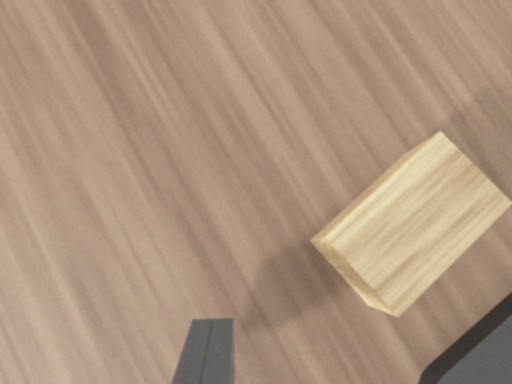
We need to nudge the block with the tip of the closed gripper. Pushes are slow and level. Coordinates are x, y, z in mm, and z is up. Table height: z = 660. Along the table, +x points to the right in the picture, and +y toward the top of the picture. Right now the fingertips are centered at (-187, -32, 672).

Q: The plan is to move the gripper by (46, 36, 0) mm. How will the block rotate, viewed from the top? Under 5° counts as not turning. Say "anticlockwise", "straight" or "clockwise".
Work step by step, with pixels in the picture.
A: The push goes from (214, 345) to (366, 221).
In the picture, it goes mostly right.
The center of mass is at (401, 223).
The push's line passes above the center of mass.
Pushing right, above the center of mass, turns it clockwise.
Answer: clockwise

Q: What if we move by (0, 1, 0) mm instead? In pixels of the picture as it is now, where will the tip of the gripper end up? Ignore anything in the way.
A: (214, 340)

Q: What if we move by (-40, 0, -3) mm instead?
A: (78, 343)
